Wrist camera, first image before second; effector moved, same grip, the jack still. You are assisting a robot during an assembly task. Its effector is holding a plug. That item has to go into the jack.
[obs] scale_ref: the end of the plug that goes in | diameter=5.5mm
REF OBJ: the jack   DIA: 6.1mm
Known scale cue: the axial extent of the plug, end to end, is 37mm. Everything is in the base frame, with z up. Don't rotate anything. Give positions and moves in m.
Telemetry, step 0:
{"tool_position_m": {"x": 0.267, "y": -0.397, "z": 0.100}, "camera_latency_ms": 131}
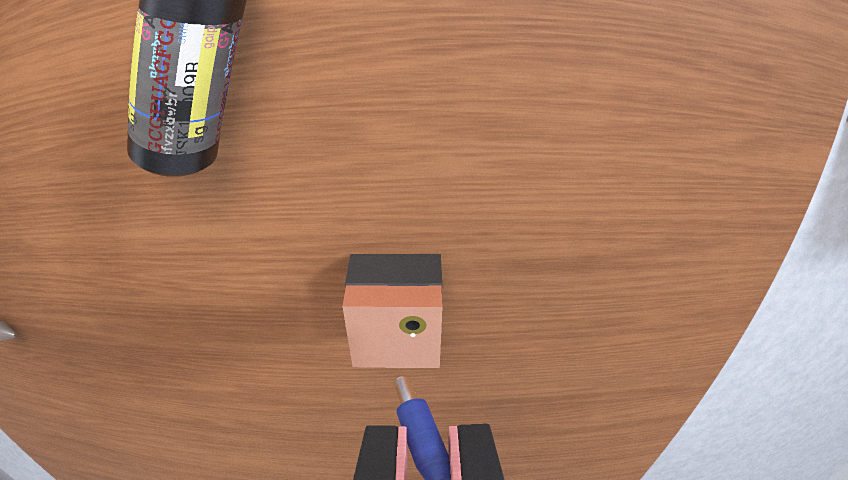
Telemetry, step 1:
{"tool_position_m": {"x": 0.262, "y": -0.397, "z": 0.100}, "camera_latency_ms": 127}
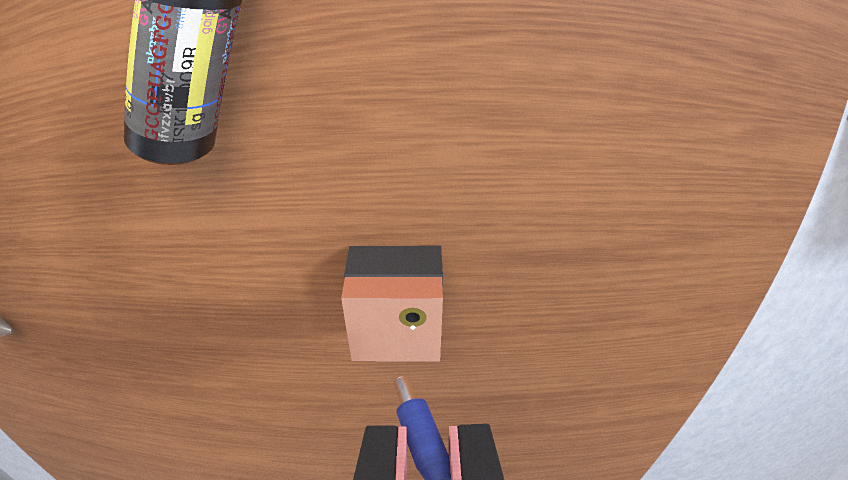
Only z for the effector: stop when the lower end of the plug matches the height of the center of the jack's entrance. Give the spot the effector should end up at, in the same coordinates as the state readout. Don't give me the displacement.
{"x": 0.262, "y": -0.397, "z": 0.054}
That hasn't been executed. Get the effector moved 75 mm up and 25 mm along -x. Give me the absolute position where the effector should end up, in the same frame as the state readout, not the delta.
{"x": 0.237, "y": -0.397, "z": 0.175}
